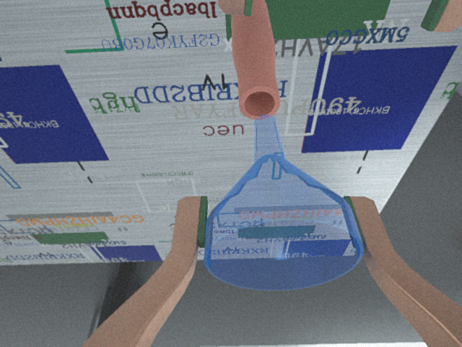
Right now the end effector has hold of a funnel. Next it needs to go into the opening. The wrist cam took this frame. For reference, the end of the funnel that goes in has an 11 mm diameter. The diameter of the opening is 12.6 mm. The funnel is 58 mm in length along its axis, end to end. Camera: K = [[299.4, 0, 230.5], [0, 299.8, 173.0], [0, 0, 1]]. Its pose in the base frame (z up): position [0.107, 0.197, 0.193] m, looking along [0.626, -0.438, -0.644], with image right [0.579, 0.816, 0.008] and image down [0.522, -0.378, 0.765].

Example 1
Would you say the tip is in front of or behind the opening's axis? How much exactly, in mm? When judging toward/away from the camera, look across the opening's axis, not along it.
1.5 mm behind
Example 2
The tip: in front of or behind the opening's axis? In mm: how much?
1.5 mm behind
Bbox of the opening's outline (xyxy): [244, 91, 274, 116]
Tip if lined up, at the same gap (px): (261, 120)
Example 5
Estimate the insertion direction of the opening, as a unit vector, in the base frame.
[0.00, 0.00, -1.00]
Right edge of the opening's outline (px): (274, 102)
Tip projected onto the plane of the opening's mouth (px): (263, 107)
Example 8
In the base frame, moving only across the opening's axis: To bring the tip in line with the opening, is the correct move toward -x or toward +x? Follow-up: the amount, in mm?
2.0 mm -x
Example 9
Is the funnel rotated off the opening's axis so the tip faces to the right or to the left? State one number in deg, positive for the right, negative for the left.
0
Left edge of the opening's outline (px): (244, 106)
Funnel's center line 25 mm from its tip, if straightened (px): (271, 171)
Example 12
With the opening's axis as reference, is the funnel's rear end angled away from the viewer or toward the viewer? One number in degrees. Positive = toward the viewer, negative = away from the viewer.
2
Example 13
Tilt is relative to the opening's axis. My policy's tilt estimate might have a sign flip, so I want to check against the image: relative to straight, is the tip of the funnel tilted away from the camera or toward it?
The tip is tilted away from the camera.
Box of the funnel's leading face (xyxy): [254, 114, 276, 131]
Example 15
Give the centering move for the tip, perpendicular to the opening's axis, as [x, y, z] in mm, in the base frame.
[-2.0, -0.6, 0.0]
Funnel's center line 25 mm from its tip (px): (270, 170)
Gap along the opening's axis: 10.3 mm
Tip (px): (265, 123)
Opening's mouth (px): (259, 104)
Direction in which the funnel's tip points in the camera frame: [0.00, -0.75, 0.67]
